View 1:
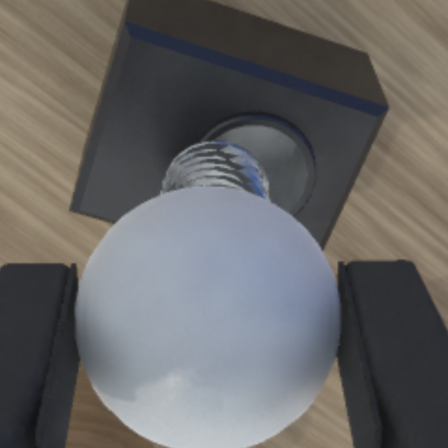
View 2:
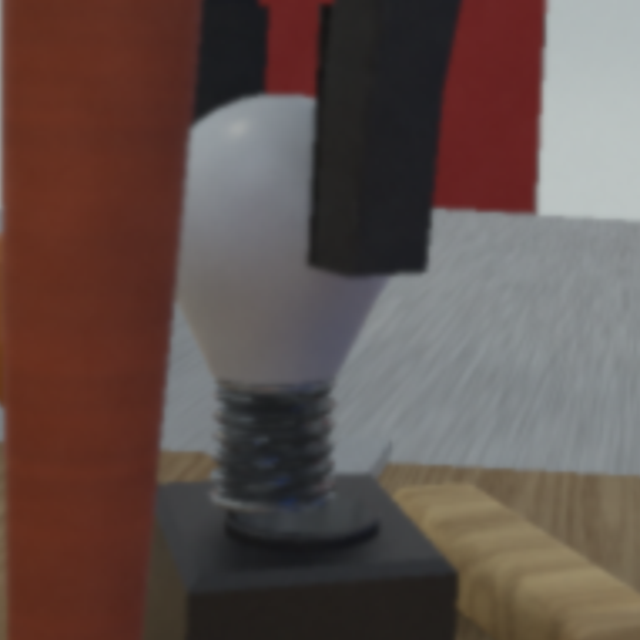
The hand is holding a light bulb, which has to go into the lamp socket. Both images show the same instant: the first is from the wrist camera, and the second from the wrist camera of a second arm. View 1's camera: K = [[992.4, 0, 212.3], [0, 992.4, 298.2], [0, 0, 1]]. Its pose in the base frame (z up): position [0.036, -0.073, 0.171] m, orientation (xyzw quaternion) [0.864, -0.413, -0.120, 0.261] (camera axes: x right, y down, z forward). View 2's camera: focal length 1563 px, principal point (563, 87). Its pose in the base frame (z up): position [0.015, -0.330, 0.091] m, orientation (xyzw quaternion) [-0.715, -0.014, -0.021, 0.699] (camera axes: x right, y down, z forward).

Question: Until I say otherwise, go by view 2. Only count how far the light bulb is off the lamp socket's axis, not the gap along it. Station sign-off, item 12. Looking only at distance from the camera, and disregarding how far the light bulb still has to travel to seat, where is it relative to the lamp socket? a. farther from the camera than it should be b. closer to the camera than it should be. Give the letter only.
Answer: a
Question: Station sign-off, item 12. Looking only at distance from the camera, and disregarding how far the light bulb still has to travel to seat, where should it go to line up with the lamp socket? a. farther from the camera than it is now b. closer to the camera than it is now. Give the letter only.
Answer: b
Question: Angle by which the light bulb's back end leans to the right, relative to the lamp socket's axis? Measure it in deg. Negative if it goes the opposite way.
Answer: -1
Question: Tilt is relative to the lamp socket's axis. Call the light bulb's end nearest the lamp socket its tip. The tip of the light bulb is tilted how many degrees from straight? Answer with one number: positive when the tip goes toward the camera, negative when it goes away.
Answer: +2°
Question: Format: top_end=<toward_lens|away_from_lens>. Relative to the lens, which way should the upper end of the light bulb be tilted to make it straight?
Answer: top_end=toward_lens
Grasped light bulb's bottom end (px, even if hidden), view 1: (215, 186)
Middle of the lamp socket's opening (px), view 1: (252, 176)
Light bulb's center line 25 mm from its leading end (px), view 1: (210, 268)
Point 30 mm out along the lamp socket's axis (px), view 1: (262, 277)
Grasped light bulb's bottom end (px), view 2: (272, 499)
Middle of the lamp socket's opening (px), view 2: (303, 512)
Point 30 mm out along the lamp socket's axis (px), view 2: (314, 285)
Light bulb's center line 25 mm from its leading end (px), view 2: (277, 313)
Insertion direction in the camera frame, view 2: [-0.05, 1.00, 0.02]
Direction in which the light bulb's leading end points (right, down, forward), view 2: [-0.03, 1.00, -0.01]
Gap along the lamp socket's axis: 0.4 mm
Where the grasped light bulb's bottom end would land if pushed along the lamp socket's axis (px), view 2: (272, 502)
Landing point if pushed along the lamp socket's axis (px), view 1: (215, 184)
